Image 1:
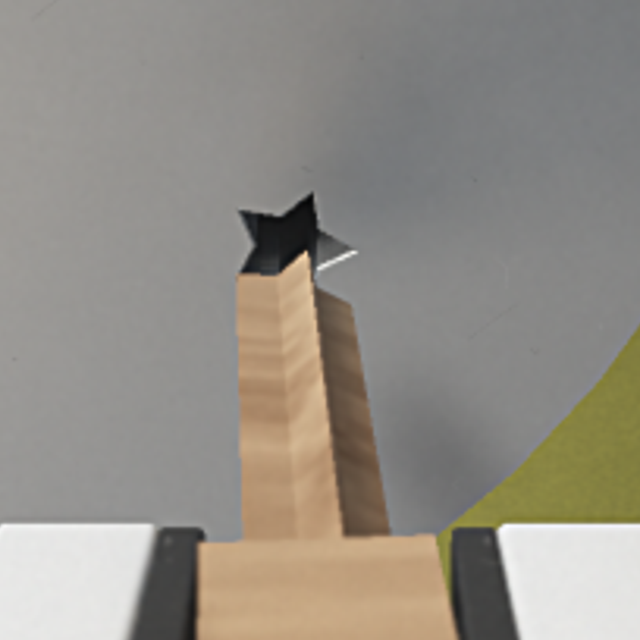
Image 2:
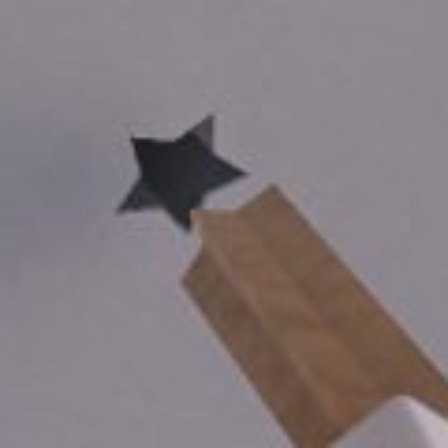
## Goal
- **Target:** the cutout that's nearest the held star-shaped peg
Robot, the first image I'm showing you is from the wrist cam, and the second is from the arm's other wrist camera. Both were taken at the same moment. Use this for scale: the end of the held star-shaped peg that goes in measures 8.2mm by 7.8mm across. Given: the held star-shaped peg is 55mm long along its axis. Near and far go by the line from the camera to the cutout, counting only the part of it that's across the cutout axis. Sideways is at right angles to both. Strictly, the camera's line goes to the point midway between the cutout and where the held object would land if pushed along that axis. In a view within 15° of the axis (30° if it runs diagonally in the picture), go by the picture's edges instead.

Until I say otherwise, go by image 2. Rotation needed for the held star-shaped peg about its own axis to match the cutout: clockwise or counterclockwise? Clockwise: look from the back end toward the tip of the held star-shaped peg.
clockwise
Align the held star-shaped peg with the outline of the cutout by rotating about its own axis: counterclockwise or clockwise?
clockwise
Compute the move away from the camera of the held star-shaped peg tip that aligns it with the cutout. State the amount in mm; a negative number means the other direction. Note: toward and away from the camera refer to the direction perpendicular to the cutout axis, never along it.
0
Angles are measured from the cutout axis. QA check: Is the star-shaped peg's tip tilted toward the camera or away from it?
The tip is tilted 3° away from the camera.
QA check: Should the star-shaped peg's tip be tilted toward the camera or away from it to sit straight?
The tip should be tilted 3° toward the camera.
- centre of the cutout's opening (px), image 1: (290, 248)
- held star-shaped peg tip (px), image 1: (288, 306)
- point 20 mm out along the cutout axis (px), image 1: (284, 378)
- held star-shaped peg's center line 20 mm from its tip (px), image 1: (301, 449)
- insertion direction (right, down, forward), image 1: [0.00, -0.44, 0.90]
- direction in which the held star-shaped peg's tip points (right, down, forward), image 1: [-0.05, -0.41, 0.91]
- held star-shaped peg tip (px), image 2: (242, 244)
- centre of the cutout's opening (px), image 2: (179, 174)
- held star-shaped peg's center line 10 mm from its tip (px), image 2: (307, 326)
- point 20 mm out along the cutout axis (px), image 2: (322, 329)
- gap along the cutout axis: 10 mm
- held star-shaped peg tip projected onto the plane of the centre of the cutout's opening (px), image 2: (178, 174)
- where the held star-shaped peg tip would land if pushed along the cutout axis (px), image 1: (291, 247)
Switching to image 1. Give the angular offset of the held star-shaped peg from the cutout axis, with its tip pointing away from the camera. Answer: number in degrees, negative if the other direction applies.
+2
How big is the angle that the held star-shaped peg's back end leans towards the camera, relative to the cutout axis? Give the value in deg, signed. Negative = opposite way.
+2
